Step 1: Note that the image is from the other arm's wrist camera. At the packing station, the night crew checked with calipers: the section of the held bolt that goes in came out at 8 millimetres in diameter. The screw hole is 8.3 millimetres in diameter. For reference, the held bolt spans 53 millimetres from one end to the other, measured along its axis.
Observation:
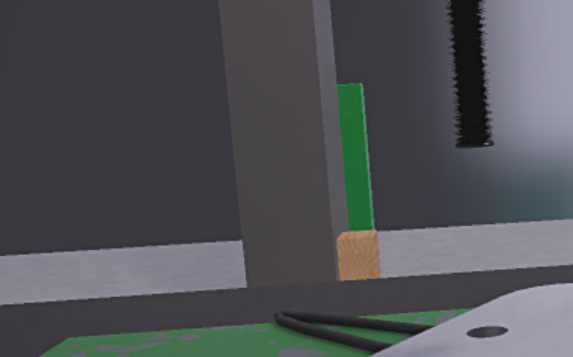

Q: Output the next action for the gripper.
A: It's lined up and straight, so push it straight in.
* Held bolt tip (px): [474, 146]
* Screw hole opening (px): [487, 331]
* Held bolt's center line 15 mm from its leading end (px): [469, 68]
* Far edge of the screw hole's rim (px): [486, 326]
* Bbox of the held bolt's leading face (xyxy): [455, 144, 494, 148]
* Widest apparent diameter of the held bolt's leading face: 40 px
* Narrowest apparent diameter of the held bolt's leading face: 3 px
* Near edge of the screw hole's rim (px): [487, 337]
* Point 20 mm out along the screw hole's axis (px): [480, 233]
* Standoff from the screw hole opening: 37.2 mm
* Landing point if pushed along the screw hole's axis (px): [487, 331]
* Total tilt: 0.3°
